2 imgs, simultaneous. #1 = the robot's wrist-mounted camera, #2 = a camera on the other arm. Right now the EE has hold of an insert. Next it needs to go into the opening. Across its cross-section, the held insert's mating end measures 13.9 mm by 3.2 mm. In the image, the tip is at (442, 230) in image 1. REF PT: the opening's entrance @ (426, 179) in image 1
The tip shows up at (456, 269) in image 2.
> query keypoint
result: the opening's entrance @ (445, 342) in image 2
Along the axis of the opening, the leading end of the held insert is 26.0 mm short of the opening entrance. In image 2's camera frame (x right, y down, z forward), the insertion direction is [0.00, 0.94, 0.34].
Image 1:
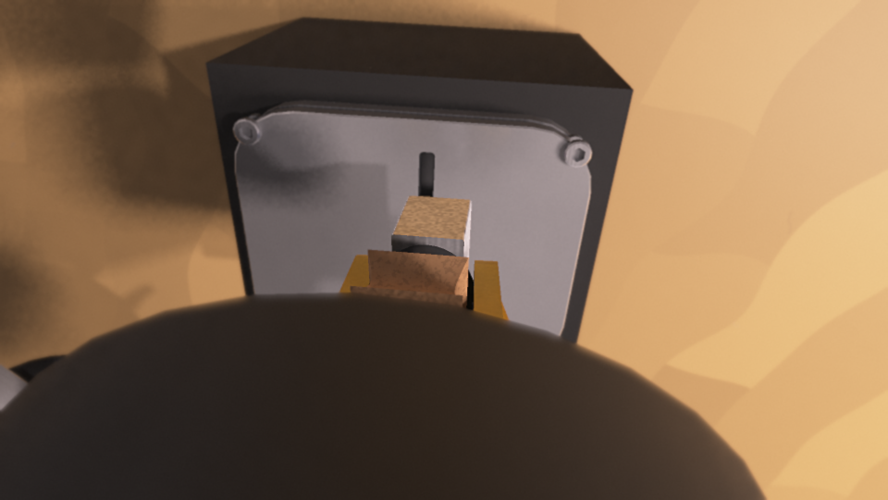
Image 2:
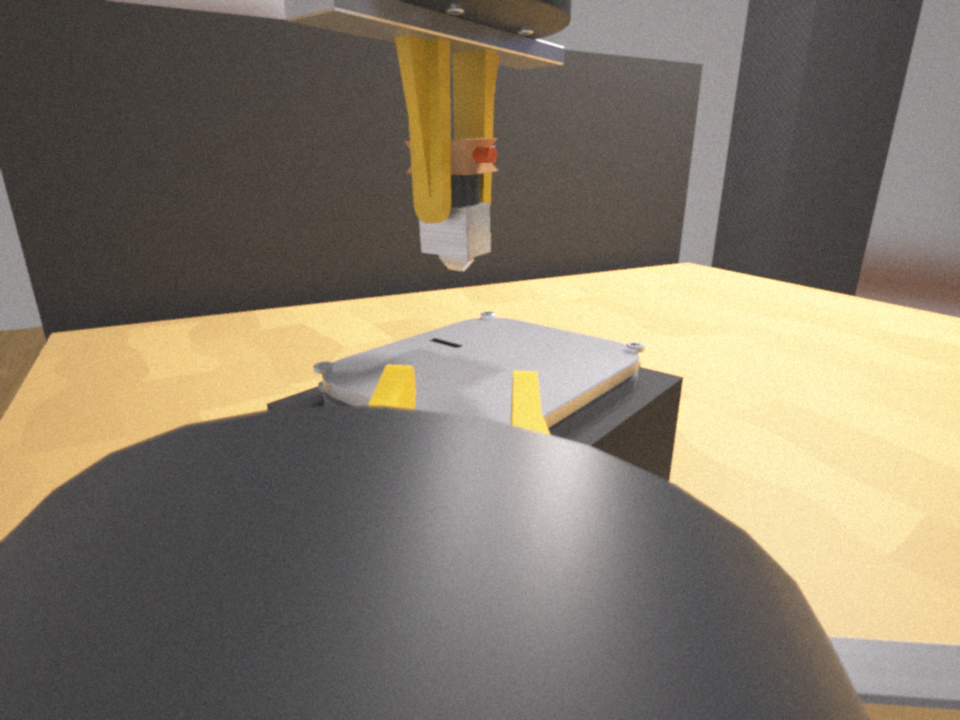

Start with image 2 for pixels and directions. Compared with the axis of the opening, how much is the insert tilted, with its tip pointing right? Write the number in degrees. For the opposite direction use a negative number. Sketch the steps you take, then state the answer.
Tip at (456, 269)
30 mm back along its center line: (452, 181)
If it were straight, that would be at (455, 181)
The difference has a component of 3.6 px left
At about 2.98 px/mm, that's 3.6 / 2.98 = 1.2 mm
Its back end leans asin(1.2 / 30) = 2° that way, so its tip points right
=> +2
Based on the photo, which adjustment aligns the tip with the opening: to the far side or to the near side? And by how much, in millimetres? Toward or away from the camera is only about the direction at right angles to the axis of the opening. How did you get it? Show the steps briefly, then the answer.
Image 2: tip at (456, 269), opening at (445, 342)
Image 1: tip at (442, 230), opening at (426, 179)
Let g be the gap along the axis, d the offset away from image 2's camera, and s the offset to the right in image 2
s ≈ 4.5 mm
In image 2 it looks 25.9 mm out along the axis: 0.95 g + 0.31 d = 25.9
In image 1 it looks 10.0 mm out along the axis: 0.4 g - 0.73 d + 0.56 s = 10.0
Solving: g = 26.0 mm, d = 4.0 mm
=> near side, 4.0 mm
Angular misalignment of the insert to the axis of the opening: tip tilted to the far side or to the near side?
far side
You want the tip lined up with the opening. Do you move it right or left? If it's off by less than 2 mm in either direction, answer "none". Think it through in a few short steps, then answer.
Tip at (456, 269), opening at (445, 342)
Gap along the axis ≈ 26.0 mm
Pushed straight in, it lands at (457, 339)
Its miss has a component of 12.2 px right
Scale that way ≈ 2.73 px/mm
Offset = 12.2 / 2.73 = 4.5 mm
=> left
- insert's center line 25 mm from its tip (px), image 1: (425, 296)
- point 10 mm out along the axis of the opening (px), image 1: (422, 195)
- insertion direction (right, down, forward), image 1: [0.06, -0.51, 0.86]
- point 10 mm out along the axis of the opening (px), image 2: (444, 316)
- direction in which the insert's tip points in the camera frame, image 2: [0.03, 0.92, 0.38]
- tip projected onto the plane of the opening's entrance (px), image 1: (448, 183)
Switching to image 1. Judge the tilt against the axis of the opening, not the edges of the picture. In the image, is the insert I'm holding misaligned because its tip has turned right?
Yes
